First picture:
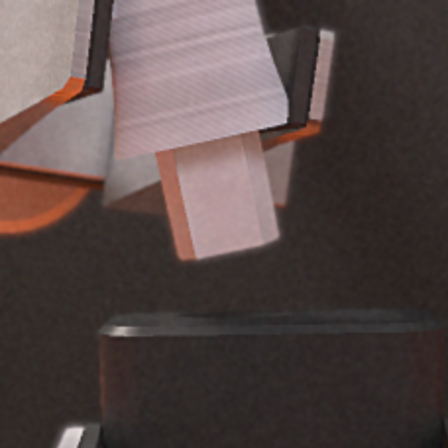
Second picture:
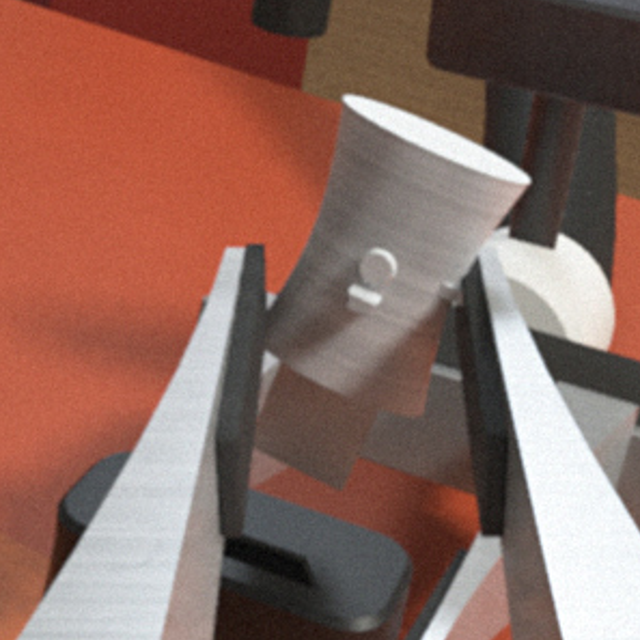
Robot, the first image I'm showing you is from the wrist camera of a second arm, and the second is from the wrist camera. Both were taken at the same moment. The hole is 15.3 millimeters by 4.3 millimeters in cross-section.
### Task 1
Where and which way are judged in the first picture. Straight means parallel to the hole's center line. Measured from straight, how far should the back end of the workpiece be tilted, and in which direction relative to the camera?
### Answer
3°, away from the camera
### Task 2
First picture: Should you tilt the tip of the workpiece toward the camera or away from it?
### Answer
toward
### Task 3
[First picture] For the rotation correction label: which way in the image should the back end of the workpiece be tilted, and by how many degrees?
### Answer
Right, 11°
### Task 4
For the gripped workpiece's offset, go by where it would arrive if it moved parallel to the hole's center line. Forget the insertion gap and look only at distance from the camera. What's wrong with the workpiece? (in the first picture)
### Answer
Too close to the camera.
